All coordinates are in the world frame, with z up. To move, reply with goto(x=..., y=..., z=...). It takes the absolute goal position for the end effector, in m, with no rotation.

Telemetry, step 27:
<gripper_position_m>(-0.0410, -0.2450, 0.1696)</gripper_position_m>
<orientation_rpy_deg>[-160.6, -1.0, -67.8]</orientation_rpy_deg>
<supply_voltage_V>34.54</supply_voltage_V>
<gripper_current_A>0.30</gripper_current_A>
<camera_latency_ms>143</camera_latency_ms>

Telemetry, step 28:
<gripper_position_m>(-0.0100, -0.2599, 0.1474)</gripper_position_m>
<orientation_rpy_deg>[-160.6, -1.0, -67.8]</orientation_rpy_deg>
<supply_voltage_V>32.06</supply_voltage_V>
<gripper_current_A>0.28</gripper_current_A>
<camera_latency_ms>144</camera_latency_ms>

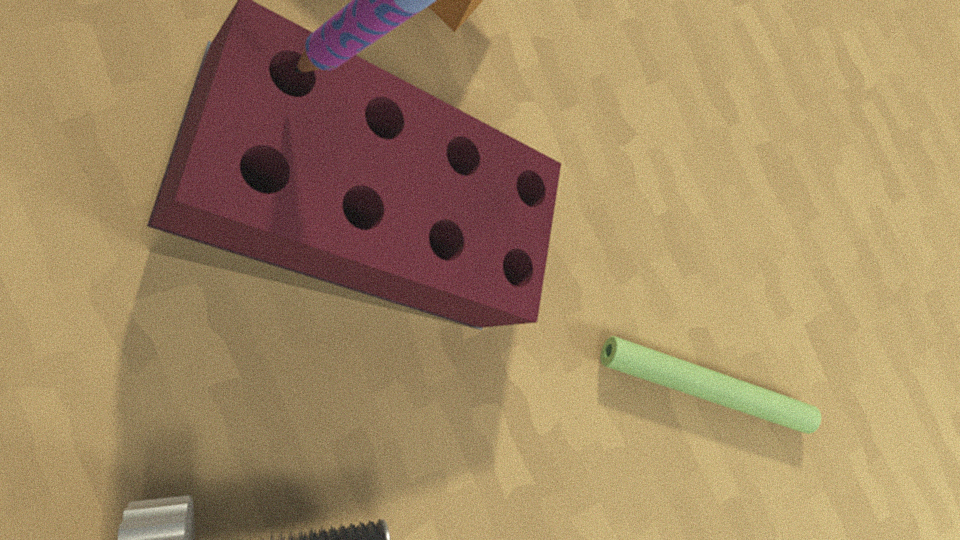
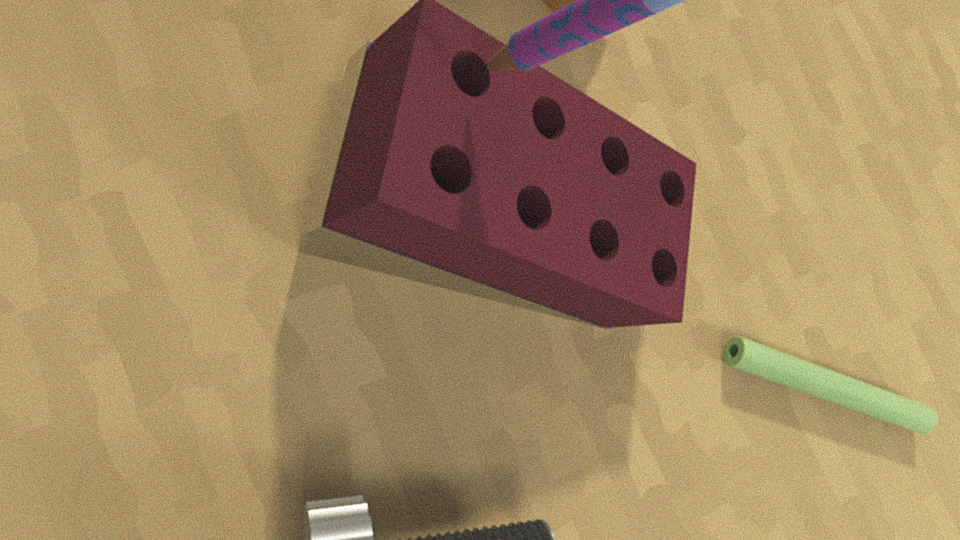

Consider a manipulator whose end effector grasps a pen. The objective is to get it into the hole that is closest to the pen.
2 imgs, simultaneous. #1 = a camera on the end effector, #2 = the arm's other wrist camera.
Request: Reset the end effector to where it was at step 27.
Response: goto(x=-0.0410, y=-0.2450, z=0.1696)
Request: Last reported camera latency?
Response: 144 ms
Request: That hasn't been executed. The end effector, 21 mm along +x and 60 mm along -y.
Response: goto(x=0.0110, y=-0.3199, z=0.1474)
